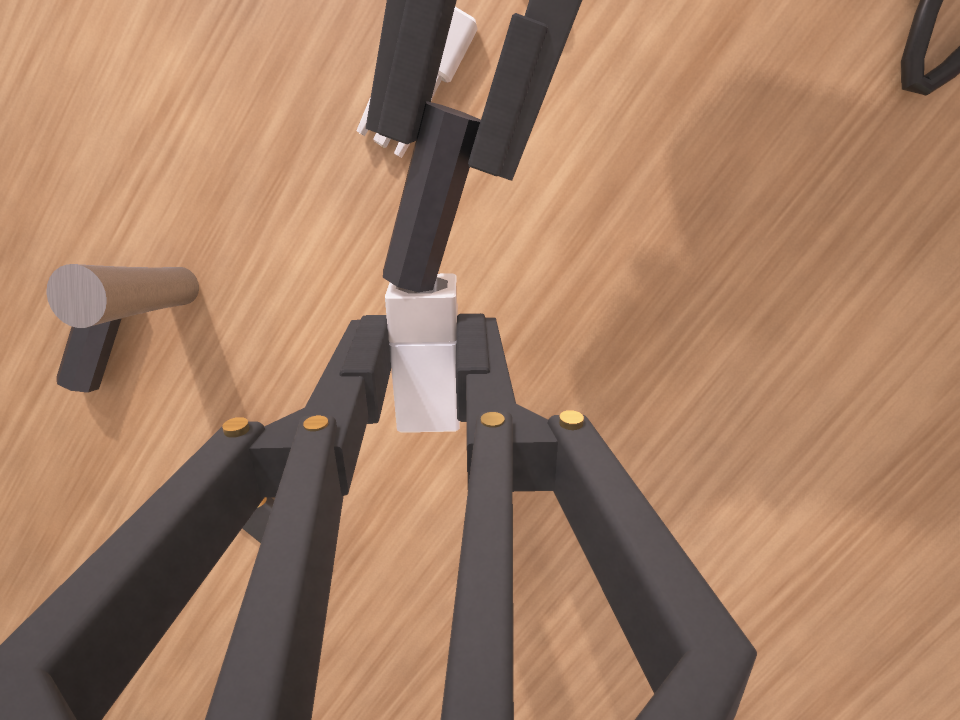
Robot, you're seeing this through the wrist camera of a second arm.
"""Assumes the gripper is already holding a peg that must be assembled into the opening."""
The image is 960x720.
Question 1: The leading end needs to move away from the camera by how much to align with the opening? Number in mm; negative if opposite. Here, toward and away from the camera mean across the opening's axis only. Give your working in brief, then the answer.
Leading end at (407, 279), opening at (422, 284)
Gap along the axis ≈ 2.4 mm
Pushed straight in, it lands at (408, 288)
Its miss has a component of 3.3 px nearer to the camera
Scale that way ≈ 1.26 px/mm
Offset = 3.3 / 1.26 = 2.6 mm
So: 2.6
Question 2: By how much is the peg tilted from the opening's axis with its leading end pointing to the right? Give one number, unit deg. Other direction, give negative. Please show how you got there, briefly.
Leading end at (407, 279)
30 mm back along its center line: (438, 168)
If it were straight, that would be at (399, 161)
The difference has a component of 38.6 px to the right
At about 4.14 px/mm, that's 38.6 / 4.14 = 9.3 mm
Its tail end leans asin(9.3 / 30) = 18° that way, so its leading end points to the left
So: -18
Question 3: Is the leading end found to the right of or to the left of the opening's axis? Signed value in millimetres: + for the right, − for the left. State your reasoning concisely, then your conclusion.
Leading end at (407, 279), opening at (422, 284)
Gap along the axis ≈ 2.4 mm
Pushed straight in, it lands at (408, 288)
Its miss has a component of 13.9 px to the left
Scale that way ≈ 3.71 px/mm
Offset = 13.9 / 3.71 = 3.7 mm
So: -3.7
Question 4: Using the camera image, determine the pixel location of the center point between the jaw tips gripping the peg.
(443, 152)
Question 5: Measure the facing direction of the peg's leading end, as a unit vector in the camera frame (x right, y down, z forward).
[-0.31, 0.84, 0.45]
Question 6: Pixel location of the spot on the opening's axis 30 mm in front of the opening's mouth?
(415, 170)
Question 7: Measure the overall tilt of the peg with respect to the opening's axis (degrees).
18
